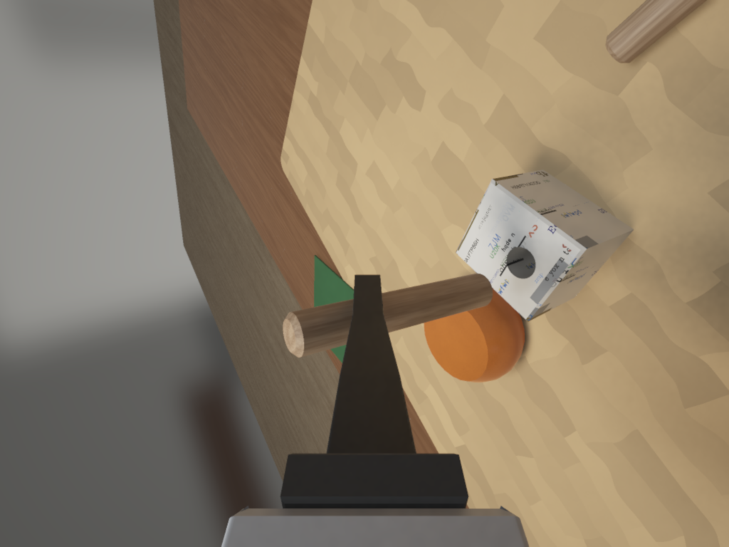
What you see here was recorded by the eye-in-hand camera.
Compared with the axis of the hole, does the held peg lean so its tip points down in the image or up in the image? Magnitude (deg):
6° down
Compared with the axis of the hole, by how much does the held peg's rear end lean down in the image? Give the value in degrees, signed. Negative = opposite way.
-6
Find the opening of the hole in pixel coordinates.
(520, 263)
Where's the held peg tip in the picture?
(482, 289)
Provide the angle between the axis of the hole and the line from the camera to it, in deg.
37
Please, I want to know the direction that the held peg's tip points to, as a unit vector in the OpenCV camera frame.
[0.85, -0.15, 0.51]
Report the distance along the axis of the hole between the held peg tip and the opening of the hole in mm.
32 mm
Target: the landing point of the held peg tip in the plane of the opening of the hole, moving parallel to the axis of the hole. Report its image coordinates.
(522, 272)
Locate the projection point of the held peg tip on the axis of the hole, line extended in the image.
(479, 278)
